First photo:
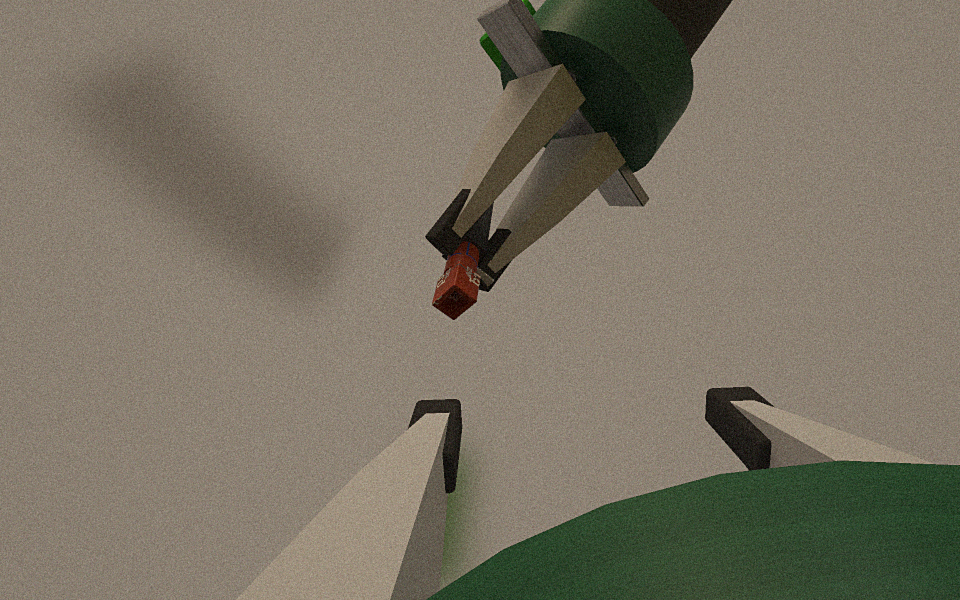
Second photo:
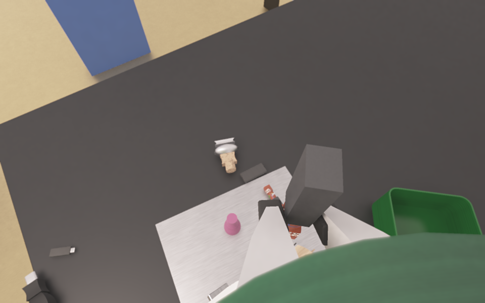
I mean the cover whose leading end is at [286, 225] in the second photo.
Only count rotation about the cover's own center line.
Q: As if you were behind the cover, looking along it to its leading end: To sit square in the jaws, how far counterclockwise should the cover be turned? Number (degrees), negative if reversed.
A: 11
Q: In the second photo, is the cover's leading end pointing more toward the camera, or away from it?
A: Away
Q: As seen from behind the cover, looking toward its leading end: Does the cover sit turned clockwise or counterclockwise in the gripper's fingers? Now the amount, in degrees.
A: Clockwise, 11°
